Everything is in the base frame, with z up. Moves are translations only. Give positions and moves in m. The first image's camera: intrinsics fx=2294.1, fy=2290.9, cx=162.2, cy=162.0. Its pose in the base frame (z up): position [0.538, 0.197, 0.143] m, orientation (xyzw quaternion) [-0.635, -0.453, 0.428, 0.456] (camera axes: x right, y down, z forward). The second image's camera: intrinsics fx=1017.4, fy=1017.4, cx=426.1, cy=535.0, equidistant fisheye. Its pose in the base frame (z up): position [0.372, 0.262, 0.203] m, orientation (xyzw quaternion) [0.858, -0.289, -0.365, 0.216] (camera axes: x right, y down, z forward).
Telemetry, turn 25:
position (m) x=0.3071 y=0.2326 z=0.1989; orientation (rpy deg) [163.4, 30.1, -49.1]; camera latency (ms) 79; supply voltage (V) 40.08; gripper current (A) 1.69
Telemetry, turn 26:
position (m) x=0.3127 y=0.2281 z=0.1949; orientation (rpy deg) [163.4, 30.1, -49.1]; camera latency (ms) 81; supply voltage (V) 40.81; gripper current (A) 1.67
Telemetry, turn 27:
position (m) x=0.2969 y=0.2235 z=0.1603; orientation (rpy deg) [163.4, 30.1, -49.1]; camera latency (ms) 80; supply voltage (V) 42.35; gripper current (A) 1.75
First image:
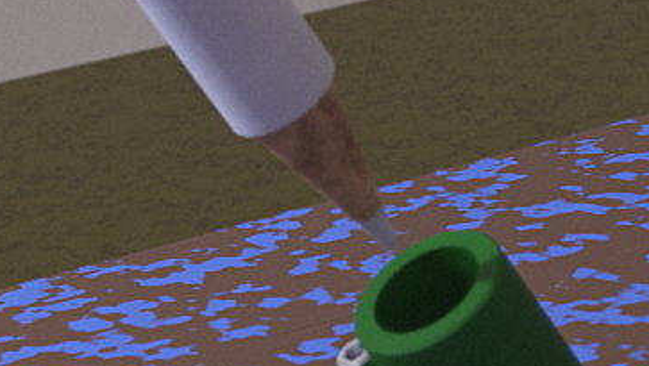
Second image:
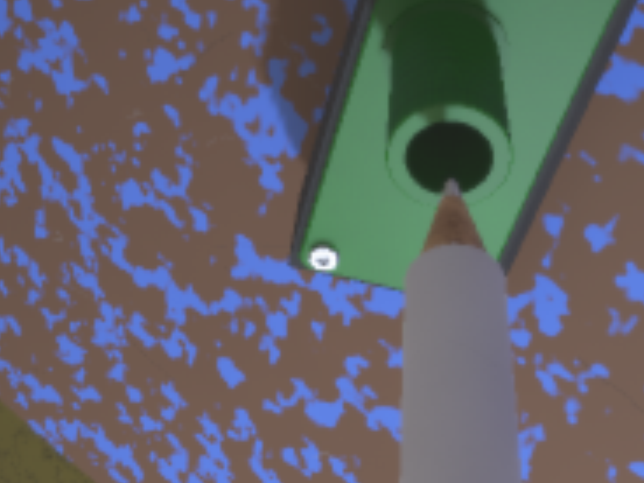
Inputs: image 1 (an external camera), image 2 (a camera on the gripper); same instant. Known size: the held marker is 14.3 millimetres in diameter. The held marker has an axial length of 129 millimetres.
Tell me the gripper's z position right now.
0.1603 m

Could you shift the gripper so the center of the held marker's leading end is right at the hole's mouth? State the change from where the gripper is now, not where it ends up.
x=-0.0016 y=0.0039 z=-0.0066
